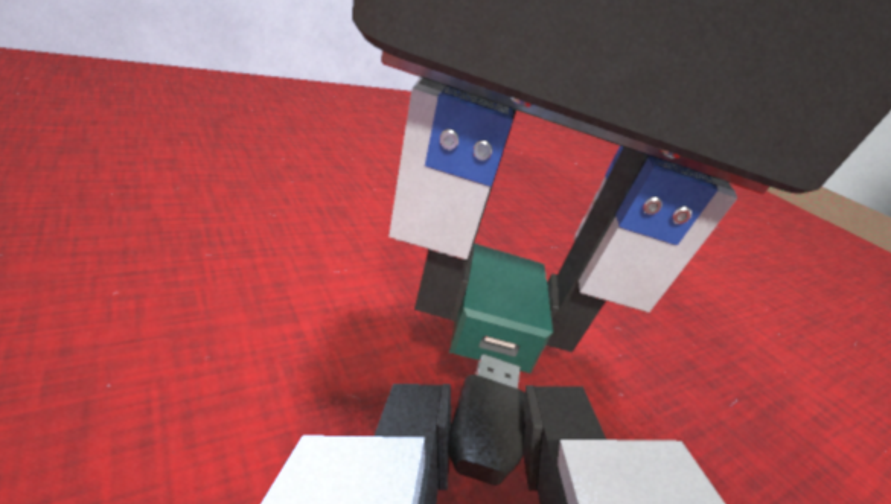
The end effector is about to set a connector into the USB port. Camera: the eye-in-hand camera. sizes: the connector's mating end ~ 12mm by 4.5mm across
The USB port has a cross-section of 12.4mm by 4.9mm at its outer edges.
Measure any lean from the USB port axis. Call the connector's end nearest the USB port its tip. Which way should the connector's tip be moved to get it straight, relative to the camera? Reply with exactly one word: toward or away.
toward
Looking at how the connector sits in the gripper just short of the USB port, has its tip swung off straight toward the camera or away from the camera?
Its tip has swung 2° away from the camera.
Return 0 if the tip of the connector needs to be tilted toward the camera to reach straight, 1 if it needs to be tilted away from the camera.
0
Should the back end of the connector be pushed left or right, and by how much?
Right, 5°
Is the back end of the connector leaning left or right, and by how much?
Left, 5°
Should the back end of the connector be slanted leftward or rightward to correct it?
It should be slanted rightward.
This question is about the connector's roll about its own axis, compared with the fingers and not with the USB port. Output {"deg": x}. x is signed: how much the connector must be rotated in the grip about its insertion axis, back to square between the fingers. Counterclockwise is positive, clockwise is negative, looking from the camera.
{"deg": 17}
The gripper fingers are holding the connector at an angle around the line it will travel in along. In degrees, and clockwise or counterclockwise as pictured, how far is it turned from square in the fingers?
17 degrees, clockwise
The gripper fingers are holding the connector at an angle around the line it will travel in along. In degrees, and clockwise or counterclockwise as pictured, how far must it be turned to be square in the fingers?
17 degrees, counterclockwise
